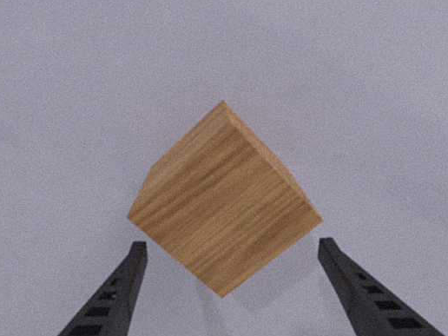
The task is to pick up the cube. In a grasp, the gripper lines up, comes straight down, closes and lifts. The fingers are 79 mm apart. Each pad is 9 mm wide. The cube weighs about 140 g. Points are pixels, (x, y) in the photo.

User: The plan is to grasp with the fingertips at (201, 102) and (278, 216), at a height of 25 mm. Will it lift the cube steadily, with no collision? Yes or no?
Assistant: Yes
